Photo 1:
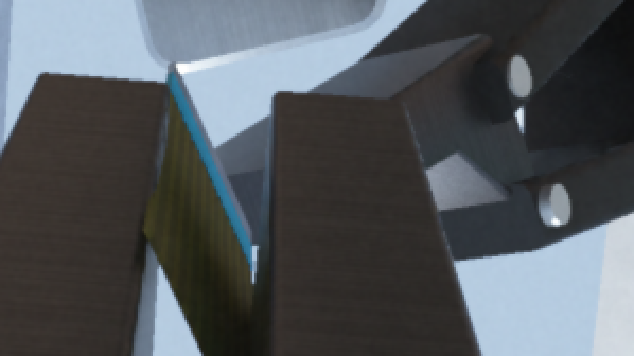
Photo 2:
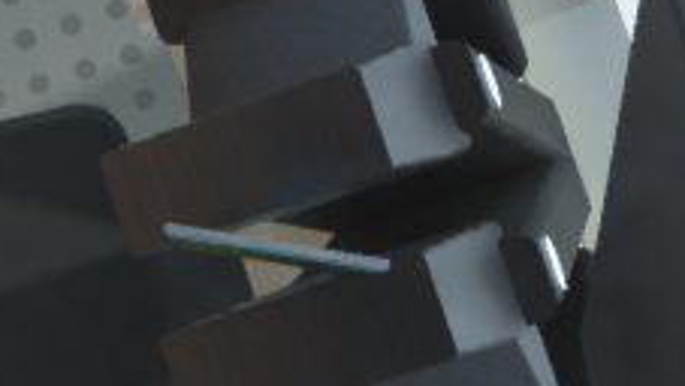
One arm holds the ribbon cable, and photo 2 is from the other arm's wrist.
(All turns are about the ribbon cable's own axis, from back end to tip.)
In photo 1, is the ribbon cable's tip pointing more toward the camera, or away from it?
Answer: Away
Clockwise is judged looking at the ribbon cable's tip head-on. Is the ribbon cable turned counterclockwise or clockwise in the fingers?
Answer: Clockwise
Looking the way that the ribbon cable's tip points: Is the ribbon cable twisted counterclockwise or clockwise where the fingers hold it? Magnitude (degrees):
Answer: Counterclockwise, 28.1°
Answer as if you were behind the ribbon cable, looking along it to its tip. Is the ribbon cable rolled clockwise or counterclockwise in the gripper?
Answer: Counterclockwise
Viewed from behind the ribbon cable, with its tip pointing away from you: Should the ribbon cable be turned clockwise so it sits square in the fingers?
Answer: Yes
